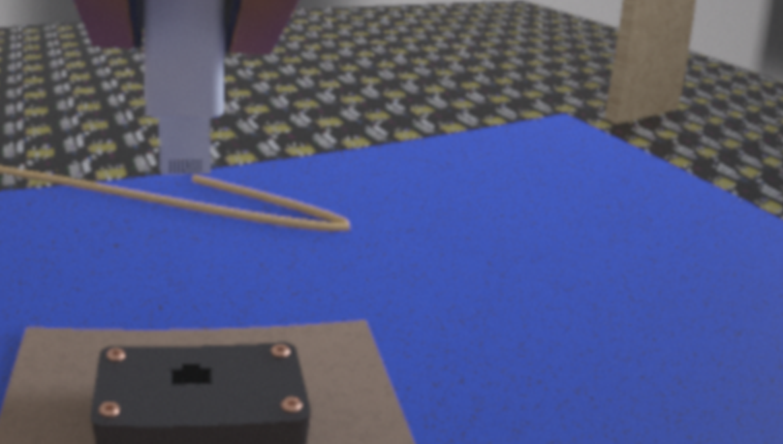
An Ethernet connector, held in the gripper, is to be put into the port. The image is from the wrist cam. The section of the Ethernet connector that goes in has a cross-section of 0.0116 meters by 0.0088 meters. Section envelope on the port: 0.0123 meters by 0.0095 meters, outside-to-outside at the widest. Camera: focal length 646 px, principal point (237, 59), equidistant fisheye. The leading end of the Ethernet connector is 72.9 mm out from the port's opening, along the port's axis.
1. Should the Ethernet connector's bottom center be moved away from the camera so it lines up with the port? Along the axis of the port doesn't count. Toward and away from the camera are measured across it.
yes

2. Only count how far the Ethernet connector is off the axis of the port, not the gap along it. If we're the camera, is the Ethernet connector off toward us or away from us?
toward us
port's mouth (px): (191, 376)
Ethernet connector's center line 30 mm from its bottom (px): (183, 47)
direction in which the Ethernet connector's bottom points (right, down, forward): [-0.01, 0.96, 0.27]
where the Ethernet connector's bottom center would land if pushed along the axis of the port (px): (191, 389)
